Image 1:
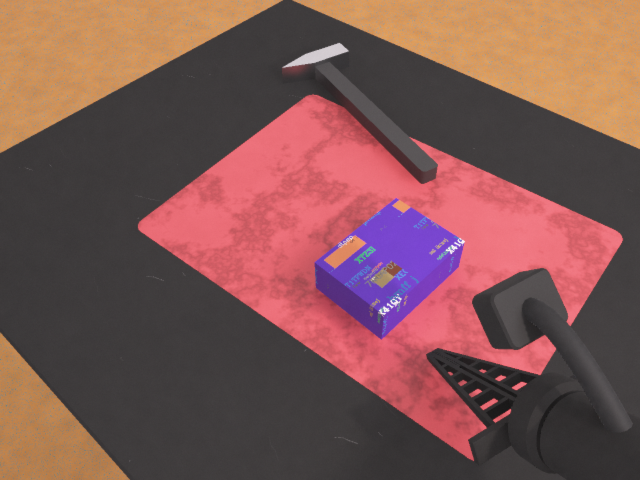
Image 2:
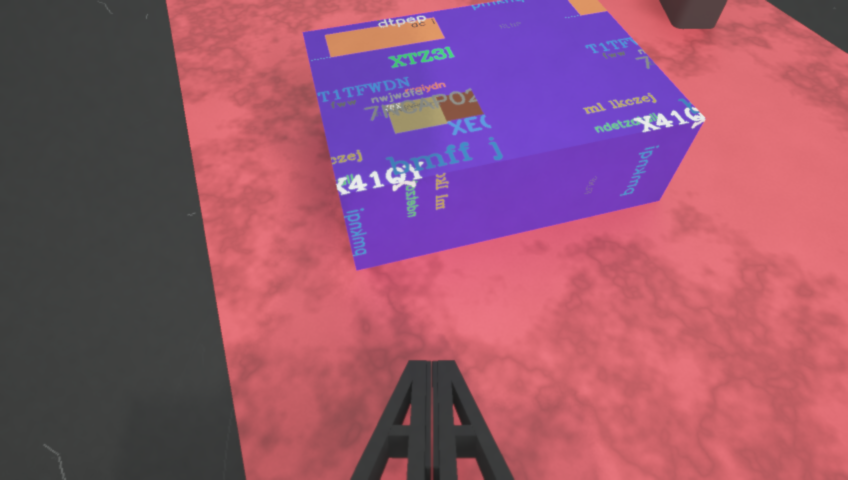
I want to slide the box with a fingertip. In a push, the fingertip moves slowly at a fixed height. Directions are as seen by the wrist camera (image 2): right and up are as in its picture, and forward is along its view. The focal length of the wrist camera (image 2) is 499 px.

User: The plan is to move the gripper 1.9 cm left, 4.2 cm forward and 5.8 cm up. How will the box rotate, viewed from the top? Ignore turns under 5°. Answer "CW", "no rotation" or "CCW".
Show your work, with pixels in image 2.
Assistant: The push goes from (431, 368) to (375, 175).
In image 2, it goes mostly up.
The center of mass is at (481, 116). Projected to the push's height, it's at (479, 132).
The push's line passes left of the center of mass.
Pushing up, left of the center of mass, turns it clockwise.
Answer: CW

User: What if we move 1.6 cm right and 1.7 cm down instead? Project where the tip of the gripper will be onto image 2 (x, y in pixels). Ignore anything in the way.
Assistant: (491, 432)

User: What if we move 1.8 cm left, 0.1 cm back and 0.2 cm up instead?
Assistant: (364, 362)
